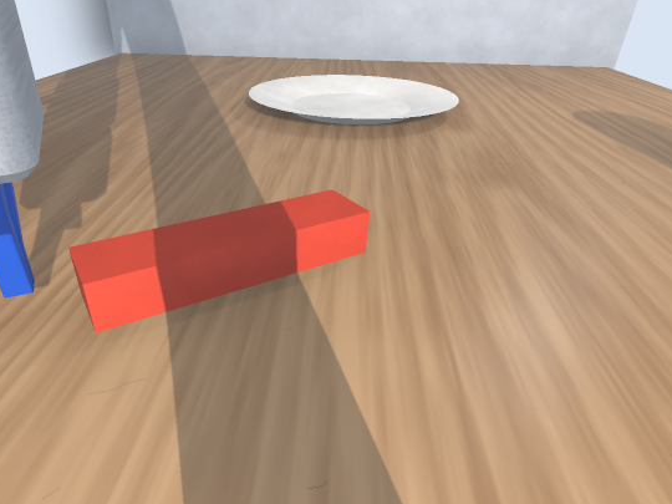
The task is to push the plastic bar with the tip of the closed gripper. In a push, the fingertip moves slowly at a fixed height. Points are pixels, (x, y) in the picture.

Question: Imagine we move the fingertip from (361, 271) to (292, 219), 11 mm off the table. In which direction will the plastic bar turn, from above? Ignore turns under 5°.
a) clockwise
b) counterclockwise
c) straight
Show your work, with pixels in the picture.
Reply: In the picture, it goes mostly left.
The center of mass is at (232, 250).
The push's line passes above the center of mass.
Pushing left, above the center of mass, turns it counterclockwise.
Answer: b
